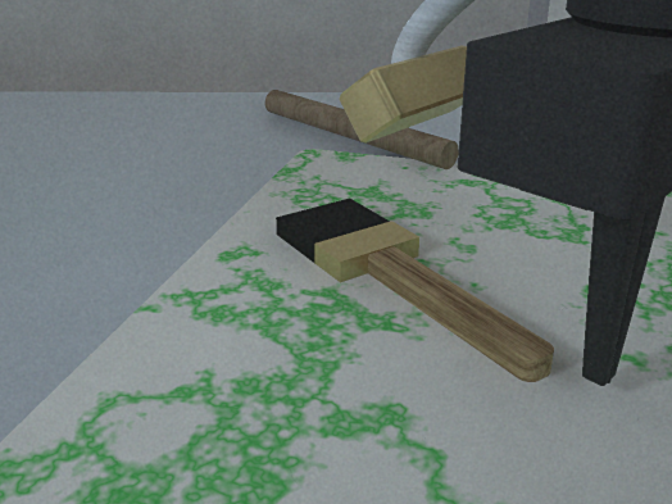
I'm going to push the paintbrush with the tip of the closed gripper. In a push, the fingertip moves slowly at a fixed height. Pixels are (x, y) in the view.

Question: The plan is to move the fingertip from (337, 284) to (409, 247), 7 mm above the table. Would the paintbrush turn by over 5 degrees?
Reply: Yes
